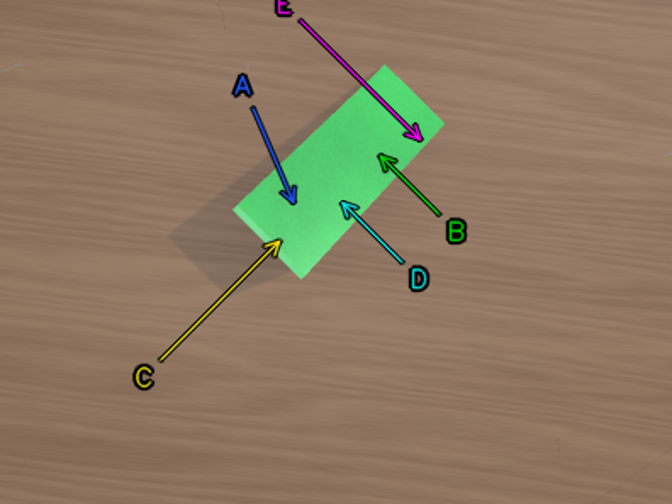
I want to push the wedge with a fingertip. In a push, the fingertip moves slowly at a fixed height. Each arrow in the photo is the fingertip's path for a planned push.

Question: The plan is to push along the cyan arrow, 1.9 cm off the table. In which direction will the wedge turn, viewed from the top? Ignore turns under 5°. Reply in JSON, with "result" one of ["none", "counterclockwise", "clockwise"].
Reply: {"result": "none"}
